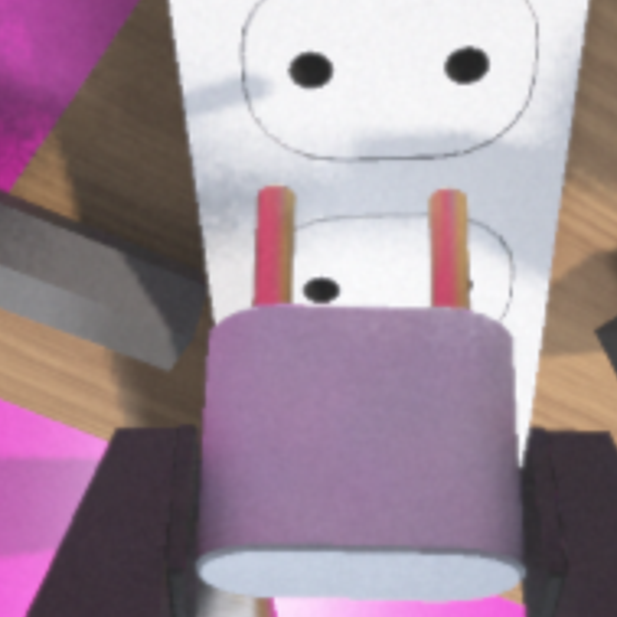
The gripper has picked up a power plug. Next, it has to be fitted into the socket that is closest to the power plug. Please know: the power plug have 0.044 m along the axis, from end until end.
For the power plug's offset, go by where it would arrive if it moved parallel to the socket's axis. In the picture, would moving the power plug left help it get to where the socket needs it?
No
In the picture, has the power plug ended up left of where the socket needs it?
Yes
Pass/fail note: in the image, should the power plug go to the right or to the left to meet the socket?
To the right
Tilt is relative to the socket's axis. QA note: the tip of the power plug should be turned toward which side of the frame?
Left
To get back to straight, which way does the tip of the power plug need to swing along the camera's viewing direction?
Away from the camera
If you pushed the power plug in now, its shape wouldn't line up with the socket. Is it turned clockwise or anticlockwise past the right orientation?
It's turned clockwise past it.
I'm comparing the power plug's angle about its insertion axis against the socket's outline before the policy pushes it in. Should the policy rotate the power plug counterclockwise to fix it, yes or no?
Yes.
